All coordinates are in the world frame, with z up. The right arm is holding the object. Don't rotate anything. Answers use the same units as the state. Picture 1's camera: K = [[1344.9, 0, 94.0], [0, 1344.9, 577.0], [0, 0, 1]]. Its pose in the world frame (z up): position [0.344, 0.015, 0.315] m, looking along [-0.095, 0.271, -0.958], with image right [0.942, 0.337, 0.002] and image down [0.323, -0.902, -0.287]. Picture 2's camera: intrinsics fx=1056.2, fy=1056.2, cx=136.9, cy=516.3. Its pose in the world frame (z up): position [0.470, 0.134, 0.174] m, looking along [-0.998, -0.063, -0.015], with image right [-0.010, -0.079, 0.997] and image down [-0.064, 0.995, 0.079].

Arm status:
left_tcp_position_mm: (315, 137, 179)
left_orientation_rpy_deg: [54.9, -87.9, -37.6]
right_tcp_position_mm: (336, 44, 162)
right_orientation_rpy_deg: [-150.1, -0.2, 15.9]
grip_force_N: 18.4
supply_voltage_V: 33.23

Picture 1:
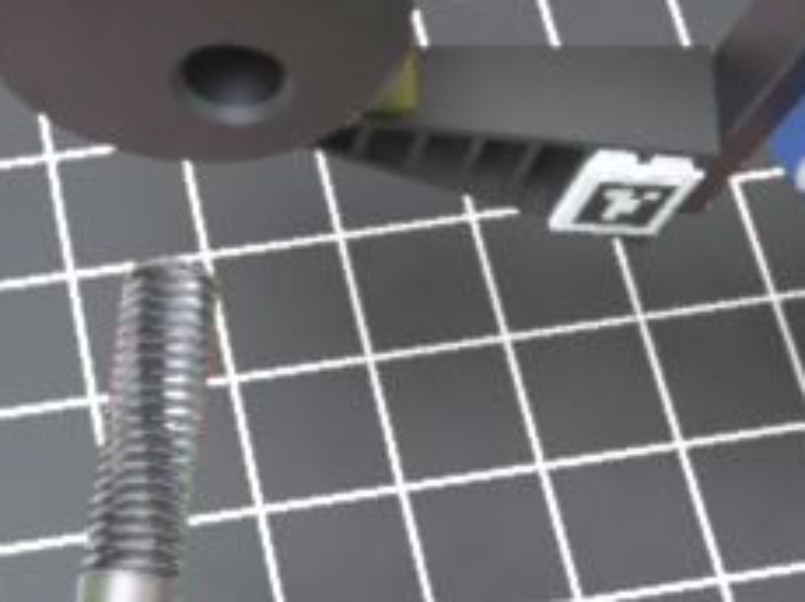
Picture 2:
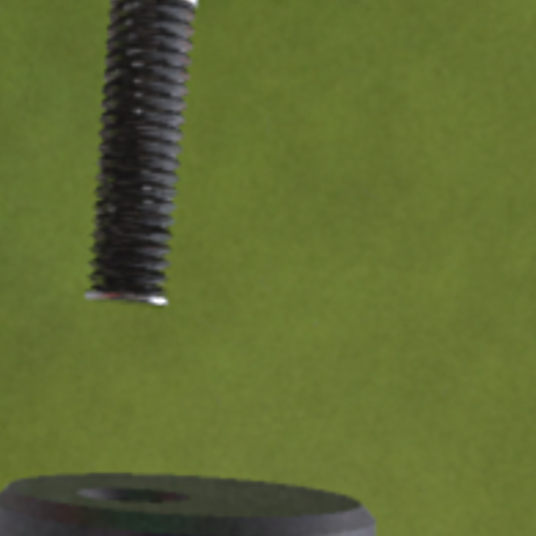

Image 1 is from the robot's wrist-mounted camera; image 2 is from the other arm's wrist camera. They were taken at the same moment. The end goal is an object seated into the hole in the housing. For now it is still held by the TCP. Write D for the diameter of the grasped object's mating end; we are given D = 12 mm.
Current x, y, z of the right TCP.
(336, 44, 162)
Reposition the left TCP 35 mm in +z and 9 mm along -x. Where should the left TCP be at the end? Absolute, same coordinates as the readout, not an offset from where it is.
(306, 137, 214)
